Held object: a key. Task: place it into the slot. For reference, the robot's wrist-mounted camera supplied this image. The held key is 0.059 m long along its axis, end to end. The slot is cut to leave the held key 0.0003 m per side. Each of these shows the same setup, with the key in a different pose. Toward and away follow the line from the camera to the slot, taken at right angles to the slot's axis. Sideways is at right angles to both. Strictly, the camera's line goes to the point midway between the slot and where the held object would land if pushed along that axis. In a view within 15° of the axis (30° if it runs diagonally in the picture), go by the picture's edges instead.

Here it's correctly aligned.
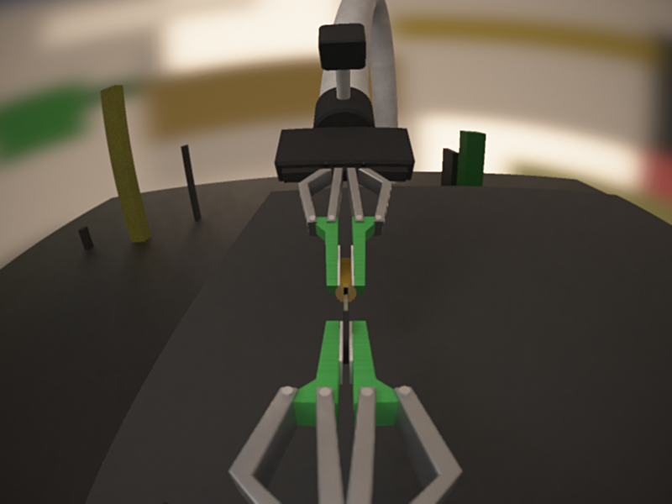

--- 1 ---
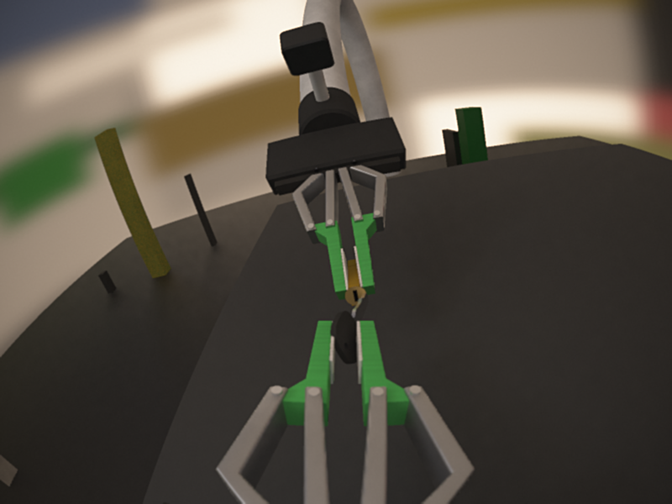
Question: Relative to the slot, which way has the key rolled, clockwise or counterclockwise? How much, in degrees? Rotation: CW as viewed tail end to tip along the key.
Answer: counterclockwise, 15.1°

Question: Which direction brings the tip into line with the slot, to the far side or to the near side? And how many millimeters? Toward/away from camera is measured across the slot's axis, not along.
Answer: far side, 0.6 mm

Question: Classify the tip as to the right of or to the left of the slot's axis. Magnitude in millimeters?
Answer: right, 6.5 mm

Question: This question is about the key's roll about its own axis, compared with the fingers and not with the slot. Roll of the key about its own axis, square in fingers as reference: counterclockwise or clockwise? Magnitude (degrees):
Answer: counterclockwise, 26.4°

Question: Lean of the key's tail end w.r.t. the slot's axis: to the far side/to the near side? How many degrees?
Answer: far side, 1.3°

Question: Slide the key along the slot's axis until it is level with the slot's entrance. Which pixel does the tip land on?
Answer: (365, 294)

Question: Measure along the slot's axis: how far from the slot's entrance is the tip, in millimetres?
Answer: 0.6 mm

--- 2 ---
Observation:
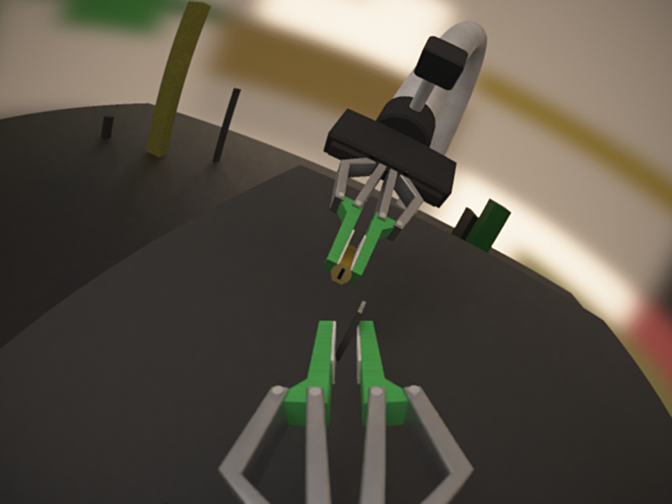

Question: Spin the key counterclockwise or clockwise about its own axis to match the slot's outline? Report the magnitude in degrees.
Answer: clockwise, 2.1°

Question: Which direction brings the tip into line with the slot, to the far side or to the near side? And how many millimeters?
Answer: near side, 13.6 mm

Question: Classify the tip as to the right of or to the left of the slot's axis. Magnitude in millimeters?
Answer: right, 19.5 mm

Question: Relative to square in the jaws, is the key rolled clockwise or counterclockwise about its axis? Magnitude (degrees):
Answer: clockwise, 24.1°

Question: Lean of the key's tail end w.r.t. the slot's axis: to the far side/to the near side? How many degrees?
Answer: near side, 1.9°

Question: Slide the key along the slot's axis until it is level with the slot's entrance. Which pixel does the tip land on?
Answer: (364, 297)

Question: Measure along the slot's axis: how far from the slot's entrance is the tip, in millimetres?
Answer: 8.9 mm

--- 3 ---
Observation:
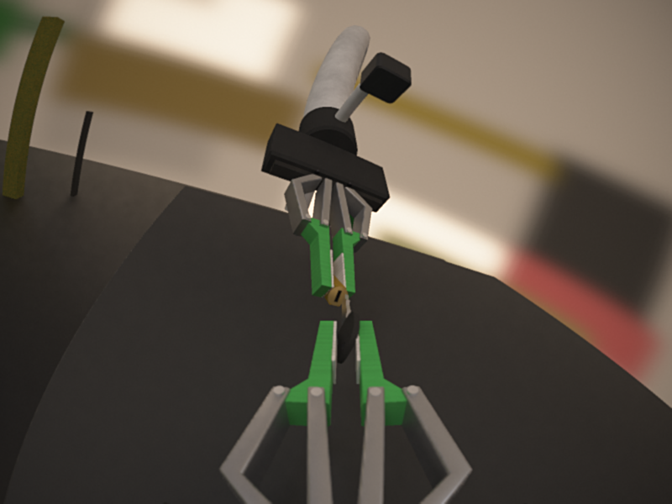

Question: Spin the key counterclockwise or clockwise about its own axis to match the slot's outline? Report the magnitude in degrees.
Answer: counterclockwise, 1.5°

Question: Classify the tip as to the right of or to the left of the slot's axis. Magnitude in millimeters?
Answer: right, 4.2 mm

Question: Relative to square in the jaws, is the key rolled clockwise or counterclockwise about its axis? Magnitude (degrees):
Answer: clockwise, 24.7°

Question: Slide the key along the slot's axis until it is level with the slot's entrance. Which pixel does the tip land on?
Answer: (343, 293)

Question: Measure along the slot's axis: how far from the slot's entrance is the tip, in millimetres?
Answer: 5.1 mm

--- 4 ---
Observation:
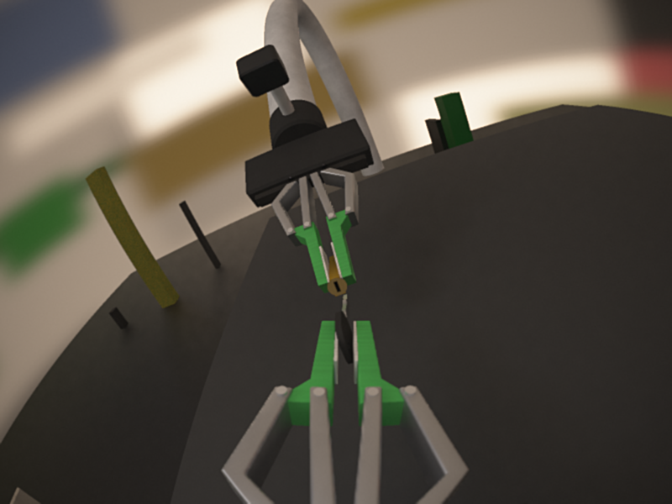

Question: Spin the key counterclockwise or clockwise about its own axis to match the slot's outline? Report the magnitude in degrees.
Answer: counterclockwise, 1.2°

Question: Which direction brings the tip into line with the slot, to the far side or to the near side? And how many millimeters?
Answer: far side, 1.6 mm

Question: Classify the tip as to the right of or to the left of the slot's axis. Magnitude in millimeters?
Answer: right, 5.6 mm

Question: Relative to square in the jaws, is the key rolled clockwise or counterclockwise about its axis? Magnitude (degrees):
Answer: counterclockwise, 18.0°

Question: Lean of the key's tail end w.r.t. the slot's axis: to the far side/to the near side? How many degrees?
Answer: far side, 0.8°

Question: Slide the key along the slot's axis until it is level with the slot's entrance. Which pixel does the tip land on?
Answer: (344, 284)

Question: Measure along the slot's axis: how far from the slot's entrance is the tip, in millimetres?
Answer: 18.4 mm

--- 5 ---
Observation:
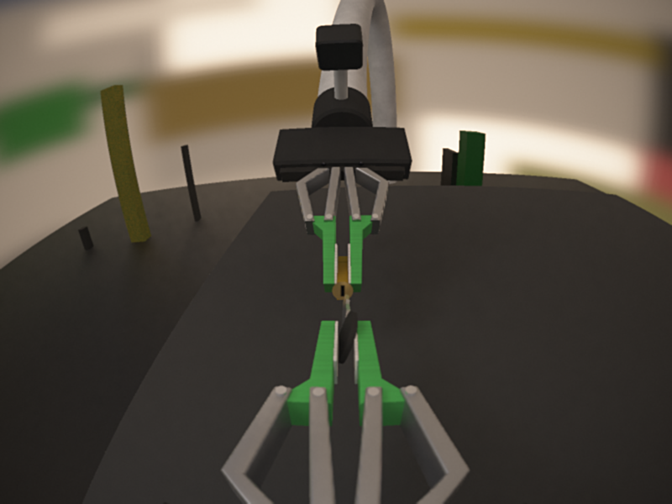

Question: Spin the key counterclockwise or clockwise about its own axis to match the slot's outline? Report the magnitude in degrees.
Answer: counterclockwise, 19.4°

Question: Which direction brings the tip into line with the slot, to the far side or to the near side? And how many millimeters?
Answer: near side, 0.4 mm

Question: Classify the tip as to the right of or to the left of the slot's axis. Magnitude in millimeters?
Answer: right, 2.6 mm

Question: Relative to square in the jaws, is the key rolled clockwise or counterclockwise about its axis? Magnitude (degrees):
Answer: clockwise, 19.4°

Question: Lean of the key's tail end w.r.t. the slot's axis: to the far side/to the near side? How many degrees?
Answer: near side, 0.1°

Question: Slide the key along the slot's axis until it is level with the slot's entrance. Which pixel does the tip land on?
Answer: (346, 291)

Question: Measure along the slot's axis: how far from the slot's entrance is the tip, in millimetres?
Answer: 6.7 mm

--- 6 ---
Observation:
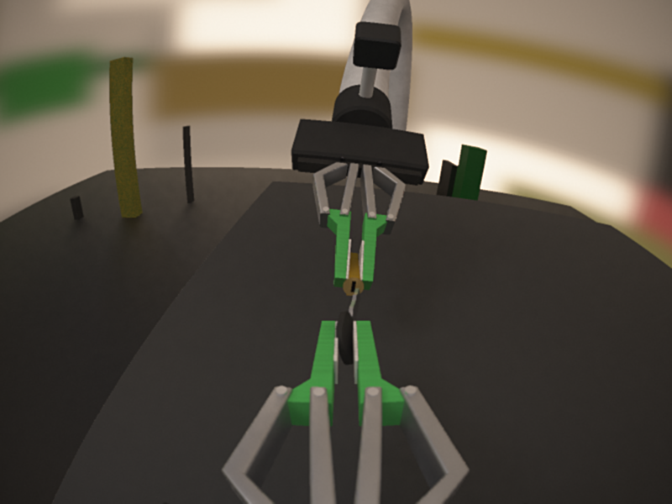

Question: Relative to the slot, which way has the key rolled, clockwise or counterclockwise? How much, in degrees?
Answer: counterclockwise, 21.5°

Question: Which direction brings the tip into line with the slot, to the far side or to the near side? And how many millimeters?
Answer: far side, 1.6 mm

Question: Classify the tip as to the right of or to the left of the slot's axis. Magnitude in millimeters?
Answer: right, 2.7 mm

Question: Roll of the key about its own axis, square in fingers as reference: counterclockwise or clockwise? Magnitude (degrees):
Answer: counterclockwise, 15.2°

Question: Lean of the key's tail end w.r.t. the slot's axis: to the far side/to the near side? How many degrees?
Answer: far side, 6.8°

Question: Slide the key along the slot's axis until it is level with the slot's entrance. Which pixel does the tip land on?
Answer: (357, 284)

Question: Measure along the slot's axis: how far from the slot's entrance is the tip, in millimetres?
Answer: 8.2 mm
